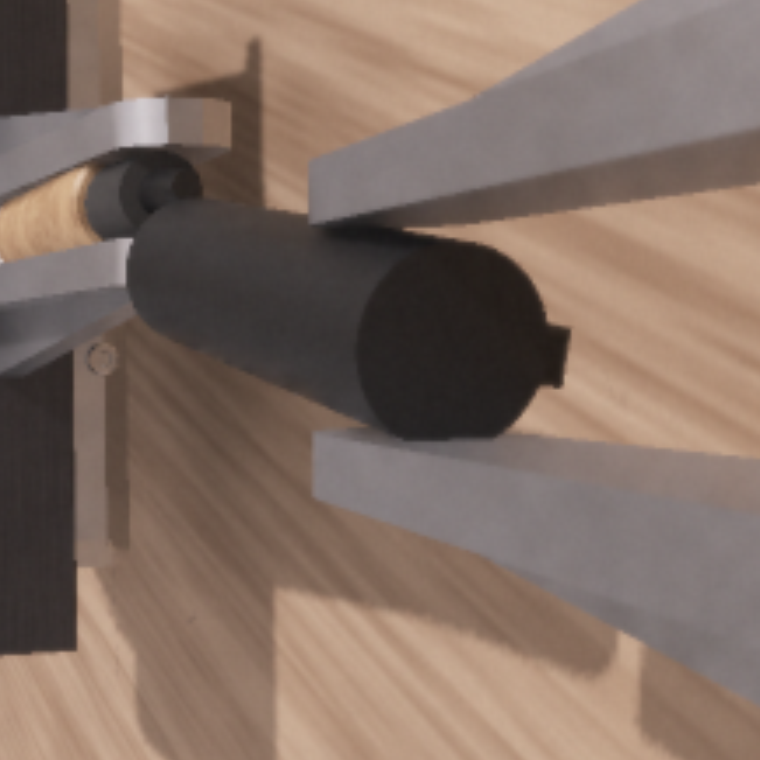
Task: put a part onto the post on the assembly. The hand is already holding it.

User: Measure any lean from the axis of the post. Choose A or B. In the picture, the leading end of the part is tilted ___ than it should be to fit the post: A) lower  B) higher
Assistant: B
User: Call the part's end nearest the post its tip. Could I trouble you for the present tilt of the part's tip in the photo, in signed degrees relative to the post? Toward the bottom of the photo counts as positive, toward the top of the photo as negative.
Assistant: -8°
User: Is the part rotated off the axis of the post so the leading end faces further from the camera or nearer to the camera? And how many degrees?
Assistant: nearer, 1 degree
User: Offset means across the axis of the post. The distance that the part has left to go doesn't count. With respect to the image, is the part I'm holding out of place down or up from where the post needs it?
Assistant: down
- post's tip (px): (186,185)
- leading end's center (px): (195,270)
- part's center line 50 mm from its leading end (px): (448,345)
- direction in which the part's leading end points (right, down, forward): [-0.31, -0.11, 0.95]
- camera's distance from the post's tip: 15.6 cm
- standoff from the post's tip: 1.0 mm
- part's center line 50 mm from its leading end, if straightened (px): (410,239)
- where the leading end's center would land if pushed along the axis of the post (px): (192,271)
